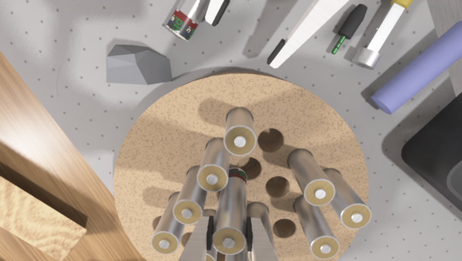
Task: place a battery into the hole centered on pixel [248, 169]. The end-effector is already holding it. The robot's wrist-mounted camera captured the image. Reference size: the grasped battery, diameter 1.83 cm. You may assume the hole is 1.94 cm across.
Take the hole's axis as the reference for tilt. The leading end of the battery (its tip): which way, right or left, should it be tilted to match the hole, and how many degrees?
Left, 2°
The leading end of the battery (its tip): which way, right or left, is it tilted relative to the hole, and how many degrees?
Right, 2°
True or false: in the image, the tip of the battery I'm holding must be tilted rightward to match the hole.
False
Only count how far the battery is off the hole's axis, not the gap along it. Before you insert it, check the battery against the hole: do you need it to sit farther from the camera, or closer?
Closer
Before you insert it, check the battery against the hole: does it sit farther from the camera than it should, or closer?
Farther
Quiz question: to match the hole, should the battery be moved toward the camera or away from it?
Toward it
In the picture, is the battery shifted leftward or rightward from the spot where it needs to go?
It's shifted leftward.
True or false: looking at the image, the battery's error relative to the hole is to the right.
False
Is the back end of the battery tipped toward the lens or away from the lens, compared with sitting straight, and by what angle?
Away from the lens, 2°
